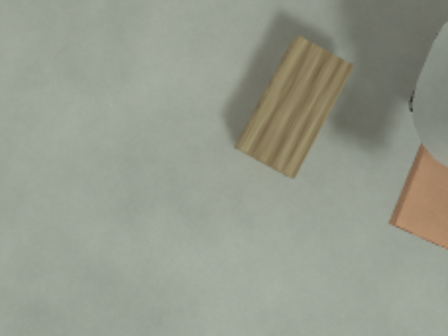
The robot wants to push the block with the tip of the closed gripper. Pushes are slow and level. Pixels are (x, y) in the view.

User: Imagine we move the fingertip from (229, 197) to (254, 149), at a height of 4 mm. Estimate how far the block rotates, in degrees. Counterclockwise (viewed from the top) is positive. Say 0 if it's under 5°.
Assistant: 0
